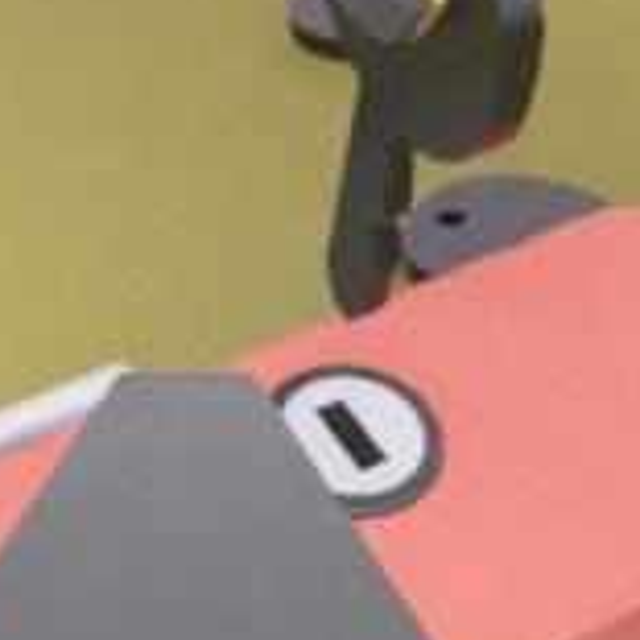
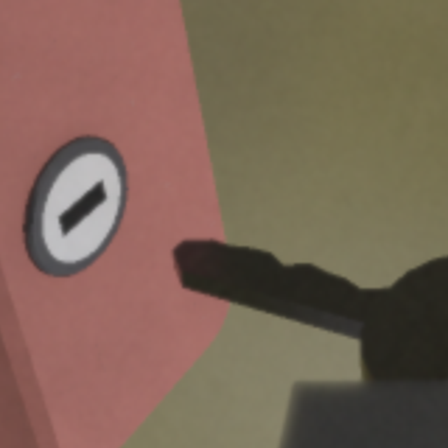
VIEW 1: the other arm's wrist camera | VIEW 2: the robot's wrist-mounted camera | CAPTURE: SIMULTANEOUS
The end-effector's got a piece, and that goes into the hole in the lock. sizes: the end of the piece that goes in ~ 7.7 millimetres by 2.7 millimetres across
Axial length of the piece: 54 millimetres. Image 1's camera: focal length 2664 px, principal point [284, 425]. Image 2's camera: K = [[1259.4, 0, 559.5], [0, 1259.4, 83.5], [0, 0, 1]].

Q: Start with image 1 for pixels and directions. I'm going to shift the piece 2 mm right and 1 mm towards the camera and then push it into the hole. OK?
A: Not yet. Twist the piece 4° counterclockwise, as seen from its rear end. Then make that move, and push it straight in.
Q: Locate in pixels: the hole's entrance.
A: [351, 435]
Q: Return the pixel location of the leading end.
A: [354, 310]
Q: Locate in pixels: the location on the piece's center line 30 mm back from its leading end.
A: [404, 71]
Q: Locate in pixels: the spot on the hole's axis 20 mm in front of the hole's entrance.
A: [383, 294]
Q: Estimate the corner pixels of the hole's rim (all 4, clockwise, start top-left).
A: [312, 410], [341, 398], [389, 460], [360, 473]
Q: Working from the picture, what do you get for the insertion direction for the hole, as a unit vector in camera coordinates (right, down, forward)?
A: [-0.12, 0.62, 0.78]
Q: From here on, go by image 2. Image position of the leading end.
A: [178, 254]
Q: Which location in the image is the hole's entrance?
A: [82, 207]
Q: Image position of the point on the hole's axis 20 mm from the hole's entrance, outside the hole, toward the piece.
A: [220, 245]
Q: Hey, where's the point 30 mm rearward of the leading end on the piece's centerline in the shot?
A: [407, 319]
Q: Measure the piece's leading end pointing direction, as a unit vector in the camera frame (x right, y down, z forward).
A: [-0.94, -0.20, 0.29]
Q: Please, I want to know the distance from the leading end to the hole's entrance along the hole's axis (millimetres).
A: 16 mm
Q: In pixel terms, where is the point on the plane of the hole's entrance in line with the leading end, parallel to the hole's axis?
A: [71, 223]
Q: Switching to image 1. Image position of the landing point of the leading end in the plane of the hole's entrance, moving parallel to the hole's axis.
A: [330, 419]
